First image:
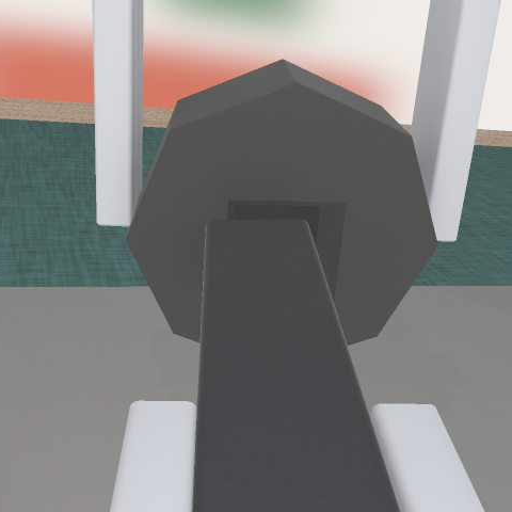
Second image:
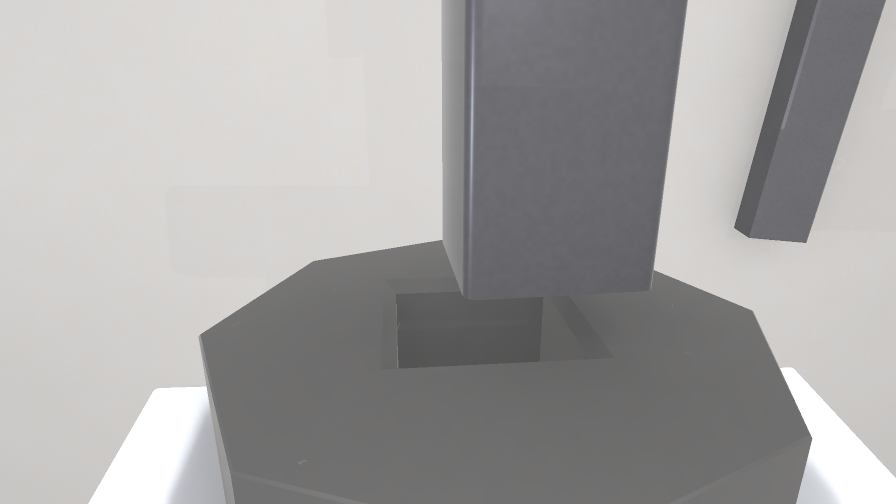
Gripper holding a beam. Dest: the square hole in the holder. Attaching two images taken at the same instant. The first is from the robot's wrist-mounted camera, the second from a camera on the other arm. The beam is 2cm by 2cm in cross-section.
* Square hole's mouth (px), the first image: (283, 254)
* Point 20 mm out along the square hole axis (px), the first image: (293, 303)
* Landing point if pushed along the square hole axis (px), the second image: (533, 313)
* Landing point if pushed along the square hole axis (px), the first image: (254, 250)
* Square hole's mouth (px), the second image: (482, 312)
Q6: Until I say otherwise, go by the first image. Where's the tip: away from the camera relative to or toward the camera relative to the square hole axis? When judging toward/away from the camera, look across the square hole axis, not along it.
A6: Toward
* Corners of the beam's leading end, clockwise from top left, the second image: (441, 238), (587, 232), (656, 290), (464, 300)
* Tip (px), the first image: (256, 265)
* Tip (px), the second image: (535, 261)
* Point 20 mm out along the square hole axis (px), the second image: (485, 147)
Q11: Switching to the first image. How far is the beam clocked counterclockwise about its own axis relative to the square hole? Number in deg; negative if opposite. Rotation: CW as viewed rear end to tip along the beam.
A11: 2
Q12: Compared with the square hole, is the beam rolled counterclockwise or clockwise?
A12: Counterclockwise
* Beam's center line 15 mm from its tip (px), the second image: (542, 132)
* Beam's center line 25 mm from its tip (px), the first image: (264, 336)
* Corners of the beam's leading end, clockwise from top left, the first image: (205, 220), (309, 219), (303, 307), (207, 308)
